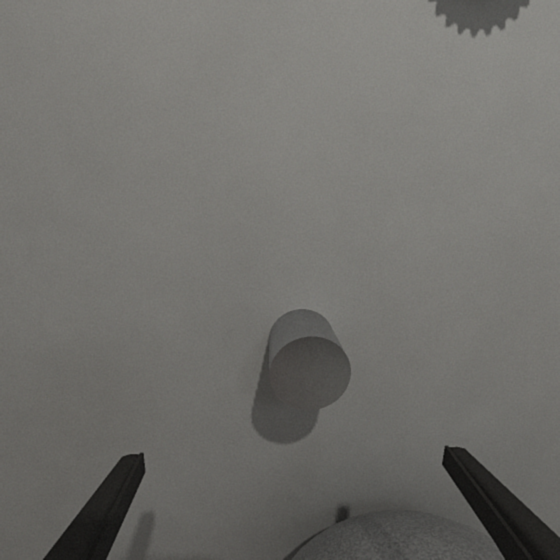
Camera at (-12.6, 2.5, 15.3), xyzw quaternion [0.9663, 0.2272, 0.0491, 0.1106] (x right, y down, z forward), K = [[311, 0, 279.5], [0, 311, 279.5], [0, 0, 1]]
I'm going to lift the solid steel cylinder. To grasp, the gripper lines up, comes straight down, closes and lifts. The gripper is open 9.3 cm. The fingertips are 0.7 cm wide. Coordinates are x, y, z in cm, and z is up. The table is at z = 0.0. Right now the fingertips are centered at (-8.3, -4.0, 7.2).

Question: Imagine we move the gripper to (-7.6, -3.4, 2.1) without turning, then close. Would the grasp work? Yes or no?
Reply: Yes
